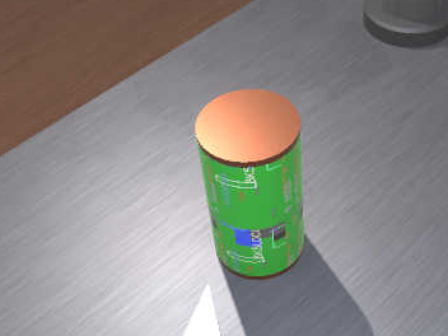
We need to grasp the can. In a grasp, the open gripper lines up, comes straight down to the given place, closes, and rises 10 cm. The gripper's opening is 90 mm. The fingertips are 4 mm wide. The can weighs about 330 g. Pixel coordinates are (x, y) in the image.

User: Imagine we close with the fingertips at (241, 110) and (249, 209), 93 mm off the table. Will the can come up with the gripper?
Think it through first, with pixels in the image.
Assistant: Way in: clear.
The fingers overlap it by 29 mm from their tips.
Width at the pads: 65 mm
Once gripped, the pads press on it about 5° from head-on.
Weight: about 330 g
Center of mass: (254, 188), 4 mm horizontally from the middle of where it's gripped
The pads can hold that.
Answer: Yes
